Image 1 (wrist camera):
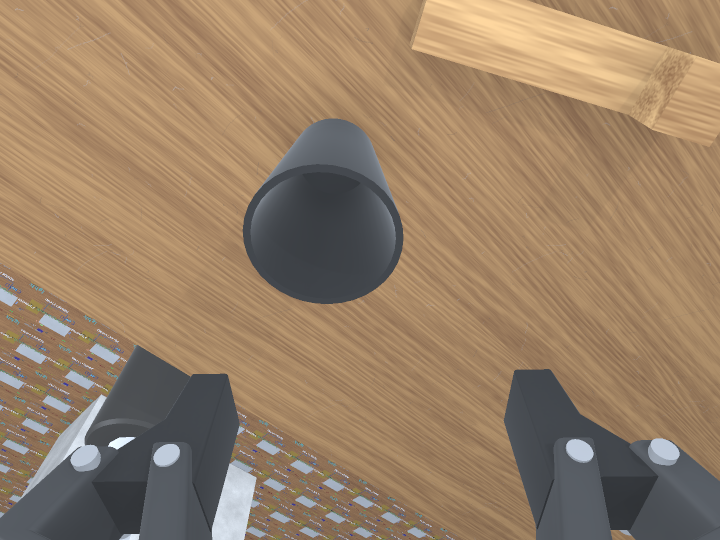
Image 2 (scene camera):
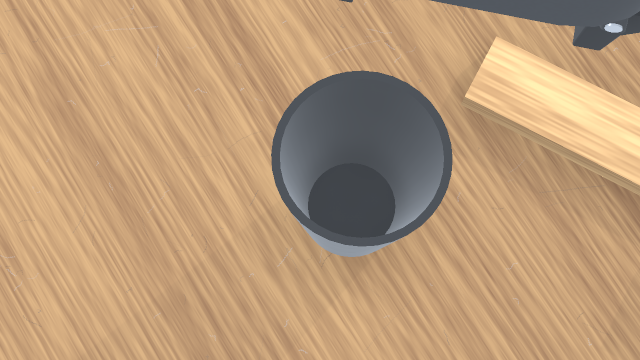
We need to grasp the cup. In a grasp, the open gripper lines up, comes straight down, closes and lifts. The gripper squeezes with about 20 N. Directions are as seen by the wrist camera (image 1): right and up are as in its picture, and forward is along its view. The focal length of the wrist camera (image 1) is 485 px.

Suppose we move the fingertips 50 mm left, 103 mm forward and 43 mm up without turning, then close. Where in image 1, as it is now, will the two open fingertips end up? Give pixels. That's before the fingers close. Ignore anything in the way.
(182, 242) and (325, 239)

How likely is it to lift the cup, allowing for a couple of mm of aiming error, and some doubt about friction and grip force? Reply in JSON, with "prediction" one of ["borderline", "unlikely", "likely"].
{"prediction": "unlikely"}
